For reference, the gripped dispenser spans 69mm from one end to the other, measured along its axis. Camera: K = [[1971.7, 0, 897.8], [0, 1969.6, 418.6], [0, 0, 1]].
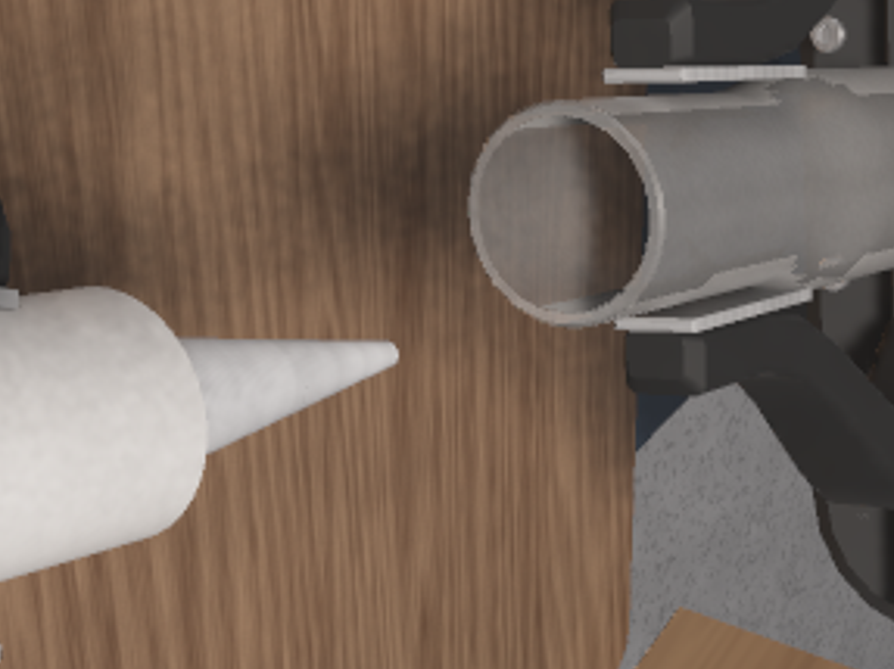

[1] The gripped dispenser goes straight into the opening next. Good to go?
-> No. Tilt the gripped dispenser's rear end 2.2° towards the camera, pivoting on its tip. Move the gripped dispenser 9 mm up in the image and 19 mm towards the camera. Then slide it straight in.
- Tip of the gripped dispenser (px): (387, 353)
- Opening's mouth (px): (562, 215)
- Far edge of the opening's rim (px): (480, 232)
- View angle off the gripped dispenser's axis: 39.6°
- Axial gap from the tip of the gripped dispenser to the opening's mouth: 3 mm
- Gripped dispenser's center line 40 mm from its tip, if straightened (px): (58, 430)
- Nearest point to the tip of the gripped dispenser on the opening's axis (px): (541, 218)
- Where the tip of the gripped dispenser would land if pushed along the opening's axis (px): (409, 348)
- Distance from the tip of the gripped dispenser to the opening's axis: 21 mm
